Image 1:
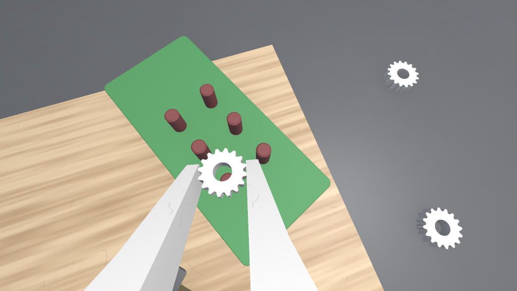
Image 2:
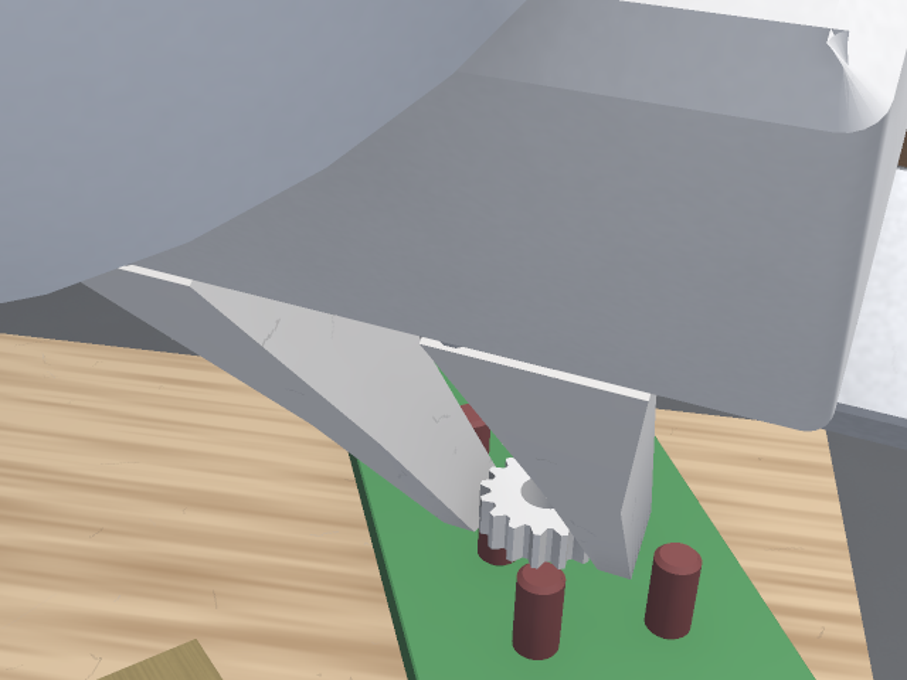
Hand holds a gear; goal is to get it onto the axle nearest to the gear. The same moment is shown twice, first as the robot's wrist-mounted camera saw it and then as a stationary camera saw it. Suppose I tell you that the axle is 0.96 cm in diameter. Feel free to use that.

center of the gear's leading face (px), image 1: [224, 174]
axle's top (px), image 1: [227, 180]
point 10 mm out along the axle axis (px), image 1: [225, 177]
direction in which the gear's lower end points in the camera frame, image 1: [-0.01, 0.32, 0.95]
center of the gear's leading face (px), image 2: [544, 524]
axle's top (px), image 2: [541, 573]
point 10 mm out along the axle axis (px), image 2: [545, 533]
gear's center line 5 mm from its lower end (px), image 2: [546, 504]
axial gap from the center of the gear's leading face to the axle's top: 11.0 mm
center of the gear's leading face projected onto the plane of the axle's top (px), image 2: [540, 568]
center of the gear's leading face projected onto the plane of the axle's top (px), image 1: [226, 178]
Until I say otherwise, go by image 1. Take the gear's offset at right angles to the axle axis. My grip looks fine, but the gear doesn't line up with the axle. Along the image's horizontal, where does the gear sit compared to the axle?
To the left of it.
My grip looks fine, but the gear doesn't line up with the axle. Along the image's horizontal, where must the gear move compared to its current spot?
To the right of it.
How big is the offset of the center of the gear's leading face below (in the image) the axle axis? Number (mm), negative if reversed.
-1.2
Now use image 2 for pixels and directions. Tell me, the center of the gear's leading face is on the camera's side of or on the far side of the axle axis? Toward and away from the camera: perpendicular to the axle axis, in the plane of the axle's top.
far side
